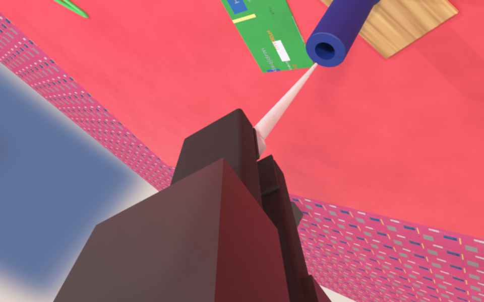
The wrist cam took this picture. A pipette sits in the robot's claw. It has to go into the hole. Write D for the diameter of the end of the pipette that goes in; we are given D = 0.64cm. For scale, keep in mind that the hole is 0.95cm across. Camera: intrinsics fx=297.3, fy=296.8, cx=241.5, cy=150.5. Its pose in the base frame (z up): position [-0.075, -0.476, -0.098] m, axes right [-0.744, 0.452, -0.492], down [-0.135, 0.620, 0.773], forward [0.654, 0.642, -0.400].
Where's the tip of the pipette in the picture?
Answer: (316, 64)
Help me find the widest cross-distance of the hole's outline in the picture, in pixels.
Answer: 21 px
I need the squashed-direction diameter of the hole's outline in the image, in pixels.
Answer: 16 px
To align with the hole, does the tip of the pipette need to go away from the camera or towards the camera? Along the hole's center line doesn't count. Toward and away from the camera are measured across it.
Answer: towards
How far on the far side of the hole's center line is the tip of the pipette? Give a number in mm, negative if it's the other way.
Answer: 2.0
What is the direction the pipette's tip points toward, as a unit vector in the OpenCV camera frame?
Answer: [0.56, -0.68, 0.47]
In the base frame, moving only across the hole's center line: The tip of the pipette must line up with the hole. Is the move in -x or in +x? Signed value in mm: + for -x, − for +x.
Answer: 1.6
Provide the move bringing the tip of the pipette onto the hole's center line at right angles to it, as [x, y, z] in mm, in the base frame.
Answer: [-1.6, -1.3, 0.0]
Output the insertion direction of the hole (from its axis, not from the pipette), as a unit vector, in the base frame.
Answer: [0.00, 0.00, -1.00]
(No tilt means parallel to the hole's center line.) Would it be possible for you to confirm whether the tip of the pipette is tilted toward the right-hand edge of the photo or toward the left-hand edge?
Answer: It is tilted toward the right-hand edge.
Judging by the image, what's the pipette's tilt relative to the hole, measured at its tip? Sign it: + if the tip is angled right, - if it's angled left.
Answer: 6°
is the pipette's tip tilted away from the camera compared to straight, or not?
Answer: yes
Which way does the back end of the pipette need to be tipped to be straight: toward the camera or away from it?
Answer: The back end needs to be tipped away from the camera.
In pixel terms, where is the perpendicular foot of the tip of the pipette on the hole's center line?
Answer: (318, 61)
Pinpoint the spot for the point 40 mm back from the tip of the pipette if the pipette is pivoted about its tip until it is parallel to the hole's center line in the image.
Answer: (276, 129)
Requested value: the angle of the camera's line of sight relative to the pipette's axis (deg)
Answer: 41°
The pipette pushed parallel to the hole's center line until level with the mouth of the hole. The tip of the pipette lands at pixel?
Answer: (322, 53)
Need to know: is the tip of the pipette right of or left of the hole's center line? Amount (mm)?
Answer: left, 0.4 mm
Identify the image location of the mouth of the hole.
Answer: (324, 51)
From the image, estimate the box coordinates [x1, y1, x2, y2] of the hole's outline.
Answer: [314, 42, 335, 59]
